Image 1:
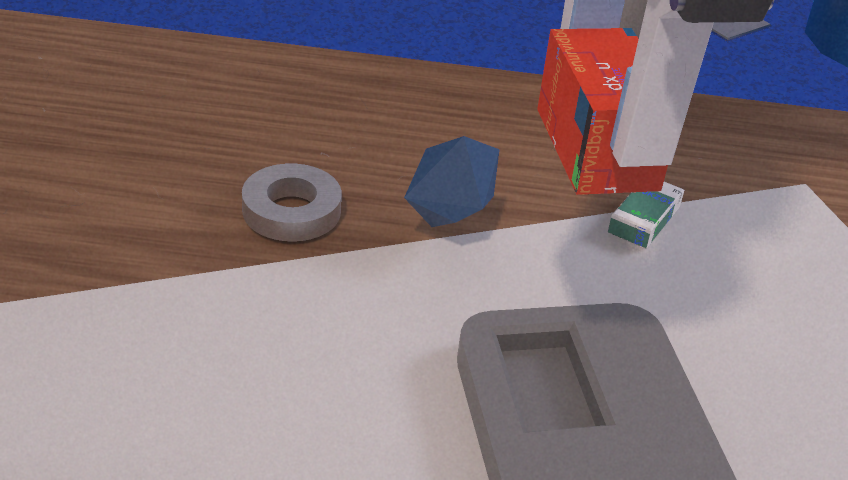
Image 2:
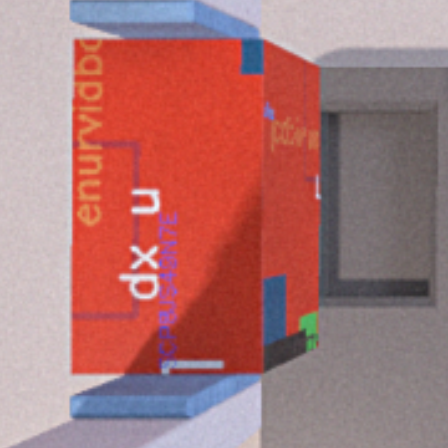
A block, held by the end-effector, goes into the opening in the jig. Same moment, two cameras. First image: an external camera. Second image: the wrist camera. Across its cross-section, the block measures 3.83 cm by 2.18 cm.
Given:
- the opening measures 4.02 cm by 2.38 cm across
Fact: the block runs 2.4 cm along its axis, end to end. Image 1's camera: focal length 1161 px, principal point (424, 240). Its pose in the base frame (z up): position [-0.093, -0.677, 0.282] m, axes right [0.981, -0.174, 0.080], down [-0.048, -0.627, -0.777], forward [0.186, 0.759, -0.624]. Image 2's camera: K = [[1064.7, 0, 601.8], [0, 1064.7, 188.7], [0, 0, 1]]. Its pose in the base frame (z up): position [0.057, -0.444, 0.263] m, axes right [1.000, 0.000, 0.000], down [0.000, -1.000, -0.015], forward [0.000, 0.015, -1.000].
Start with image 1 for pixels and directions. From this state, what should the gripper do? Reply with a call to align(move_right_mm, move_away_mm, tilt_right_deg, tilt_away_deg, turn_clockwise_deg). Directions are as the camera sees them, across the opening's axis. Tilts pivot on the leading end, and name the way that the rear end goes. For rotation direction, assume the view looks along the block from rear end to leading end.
align(0.2, 0.5, 0, 0, 0)
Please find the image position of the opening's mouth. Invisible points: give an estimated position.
(550, 373)
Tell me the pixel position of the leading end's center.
(596, 148)
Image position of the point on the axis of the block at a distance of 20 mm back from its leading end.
(610, 81)
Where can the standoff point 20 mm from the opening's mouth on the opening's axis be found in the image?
(560, 325)
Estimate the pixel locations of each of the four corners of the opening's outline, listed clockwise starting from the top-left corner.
(497, 330), (569, 325), (607, 420), (528, 426)
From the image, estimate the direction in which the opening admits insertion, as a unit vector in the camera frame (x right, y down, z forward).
[-0.08, 0.78, 0.62]
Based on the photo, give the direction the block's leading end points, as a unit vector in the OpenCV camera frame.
[-0.08, 0.78, 0.62]
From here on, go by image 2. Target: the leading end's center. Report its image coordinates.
(239, 206)
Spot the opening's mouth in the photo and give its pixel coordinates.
(372, 203)
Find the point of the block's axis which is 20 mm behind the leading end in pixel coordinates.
(181, 205)
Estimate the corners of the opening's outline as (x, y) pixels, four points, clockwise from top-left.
(317, 110), (428, 110), (427, 298), (316, 298)
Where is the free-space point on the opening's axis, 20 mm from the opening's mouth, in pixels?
(350, 203)
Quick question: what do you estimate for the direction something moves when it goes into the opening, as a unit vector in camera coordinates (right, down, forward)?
[0.00, 0.02, 1.00]
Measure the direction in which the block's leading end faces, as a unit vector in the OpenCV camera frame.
[0.00, 0.02, 1.00]
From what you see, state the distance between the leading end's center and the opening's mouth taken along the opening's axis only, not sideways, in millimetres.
82.4 mm
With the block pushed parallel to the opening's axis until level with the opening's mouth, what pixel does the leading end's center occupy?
(370, 205)
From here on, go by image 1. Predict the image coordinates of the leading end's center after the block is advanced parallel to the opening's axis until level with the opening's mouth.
(549, 374)
